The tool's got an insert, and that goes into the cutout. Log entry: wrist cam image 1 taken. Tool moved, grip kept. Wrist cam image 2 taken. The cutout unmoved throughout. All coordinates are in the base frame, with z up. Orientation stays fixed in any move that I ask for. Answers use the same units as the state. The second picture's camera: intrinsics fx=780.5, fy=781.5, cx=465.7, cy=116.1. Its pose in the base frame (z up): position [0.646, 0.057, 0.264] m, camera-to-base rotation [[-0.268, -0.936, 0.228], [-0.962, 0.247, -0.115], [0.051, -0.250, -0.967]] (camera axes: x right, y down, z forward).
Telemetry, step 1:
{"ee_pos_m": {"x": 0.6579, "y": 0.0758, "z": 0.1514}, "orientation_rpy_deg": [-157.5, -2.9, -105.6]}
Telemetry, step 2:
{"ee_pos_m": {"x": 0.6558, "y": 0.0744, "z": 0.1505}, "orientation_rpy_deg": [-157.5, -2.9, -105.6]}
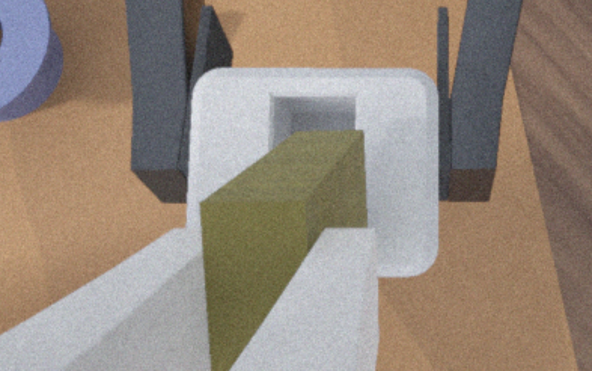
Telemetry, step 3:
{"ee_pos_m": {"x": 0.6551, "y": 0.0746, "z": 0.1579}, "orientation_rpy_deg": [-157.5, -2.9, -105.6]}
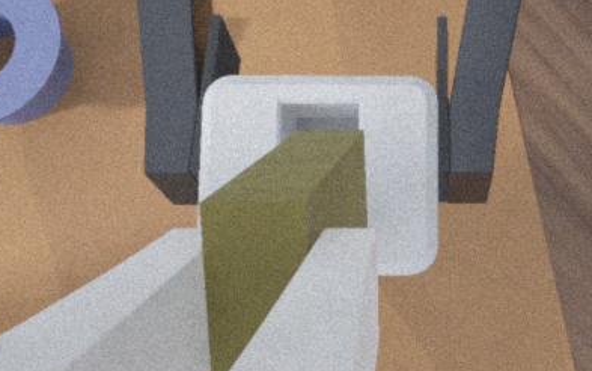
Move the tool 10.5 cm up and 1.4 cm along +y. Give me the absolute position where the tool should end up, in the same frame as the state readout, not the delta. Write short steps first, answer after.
Now at {"x": 0.6551, "y": 0.0746, "z": 0.1579}
Move by {"x": 0.0000, "y": 0.0140, "z": 0.1050}
x: 0.6551 + 0.0000 = 0.6551
y: 0.0746 + 0.0140 = 0.0886
z: 0.1579 + 0.1050 = 0.2629
So: {"x": 0.6551, "y": 0.0886, "z": 0.2629}

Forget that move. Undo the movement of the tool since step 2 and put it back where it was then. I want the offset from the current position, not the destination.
{"x": 0.0007, "y": -0.0002, "z": -0.0074}

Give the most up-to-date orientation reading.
[-157.5, -2.9, -105.6]
